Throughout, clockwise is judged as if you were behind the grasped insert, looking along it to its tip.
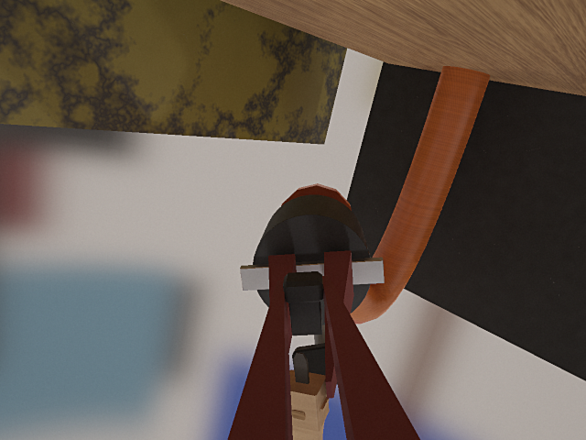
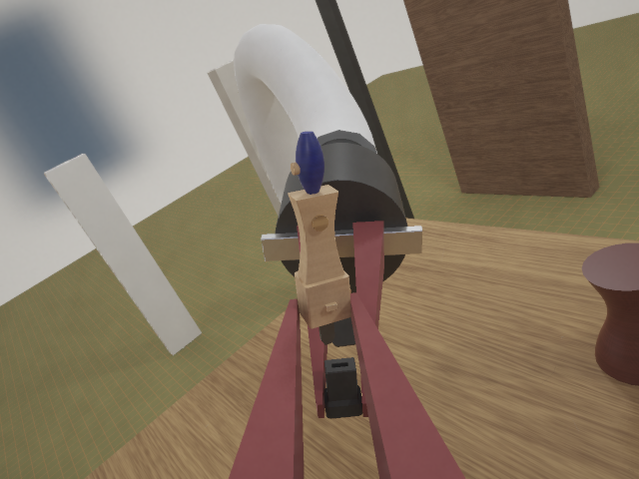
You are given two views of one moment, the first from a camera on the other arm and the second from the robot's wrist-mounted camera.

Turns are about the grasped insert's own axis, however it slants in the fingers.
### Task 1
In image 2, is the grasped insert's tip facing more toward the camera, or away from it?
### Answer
away
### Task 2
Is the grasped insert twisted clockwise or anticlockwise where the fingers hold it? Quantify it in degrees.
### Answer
anticlockwise, 19°
